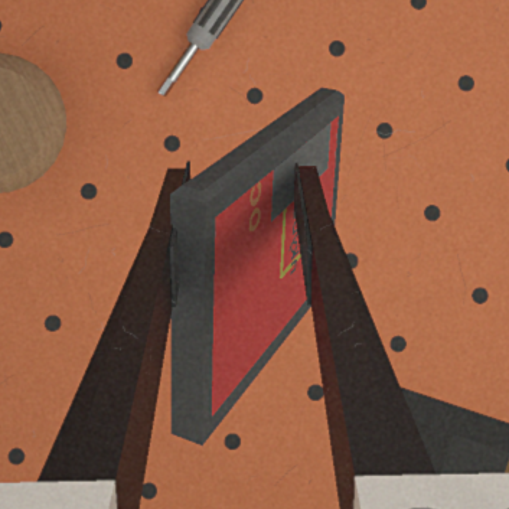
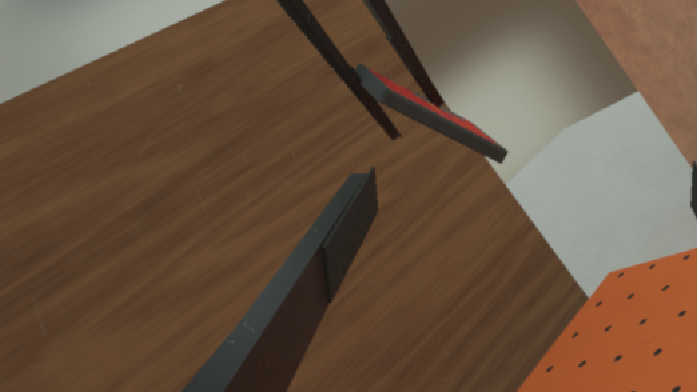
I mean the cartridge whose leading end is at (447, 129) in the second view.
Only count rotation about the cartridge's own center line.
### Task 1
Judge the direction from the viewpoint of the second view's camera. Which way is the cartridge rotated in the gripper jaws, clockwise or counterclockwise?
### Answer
Counterclockwise
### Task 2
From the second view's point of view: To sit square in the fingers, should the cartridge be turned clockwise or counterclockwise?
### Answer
Clockwise
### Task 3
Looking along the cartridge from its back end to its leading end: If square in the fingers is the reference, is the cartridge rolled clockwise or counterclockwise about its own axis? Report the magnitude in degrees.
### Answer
27° clockwise
